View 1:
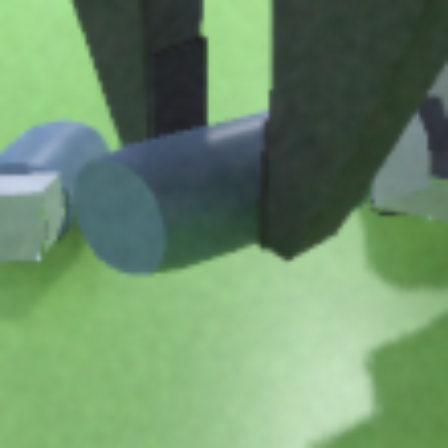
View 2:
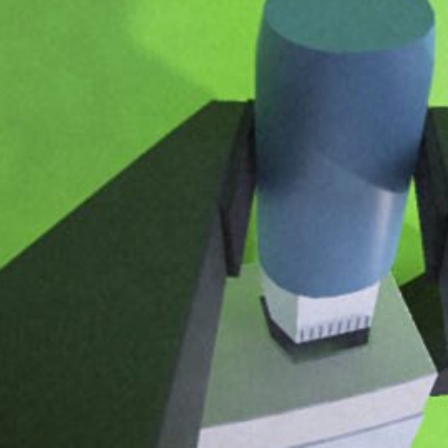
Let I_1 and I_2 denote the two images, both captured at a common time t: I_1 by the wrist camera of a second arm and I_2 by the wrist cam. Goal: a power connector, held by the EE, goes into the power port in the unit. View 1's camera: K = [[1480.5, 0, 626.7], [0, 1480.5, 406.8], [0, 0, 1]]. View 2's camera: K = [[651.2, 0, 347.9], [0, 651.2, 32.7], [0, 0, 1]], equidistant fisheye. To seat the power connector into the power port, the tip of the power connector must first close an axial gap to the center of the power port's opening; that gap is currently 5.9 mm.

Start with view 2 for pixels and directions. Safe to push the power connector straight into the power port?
Yes. It's lined up and straight, so guide it straight in.
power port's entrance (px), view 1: (412, 133)
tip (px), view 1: (389, 139)
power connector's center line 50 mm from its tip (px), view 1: (149, 209)
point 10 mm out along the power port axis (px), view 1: (372, 145)
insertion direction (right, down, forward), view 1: [0.54, -0.34, 0.77]
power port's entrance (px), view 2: (319, 319)
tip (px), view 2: (321, 301)
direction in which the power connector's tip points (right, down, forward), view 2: [-0.08, 0.84, 0.54]
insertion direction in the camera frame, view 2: [-0.08, 0.83, 0.55]
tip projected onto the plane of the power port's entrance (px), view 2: (319, 320)
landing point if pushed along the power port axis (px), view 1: (412, 132)

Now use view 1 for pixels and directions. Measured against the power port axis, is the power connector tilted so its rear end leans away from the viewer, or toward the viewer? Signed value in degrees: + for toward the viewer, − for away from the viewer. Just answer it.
0

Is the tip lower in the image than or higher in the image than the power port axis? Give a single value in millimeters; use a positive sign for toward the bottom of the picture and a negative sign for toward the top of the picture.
0
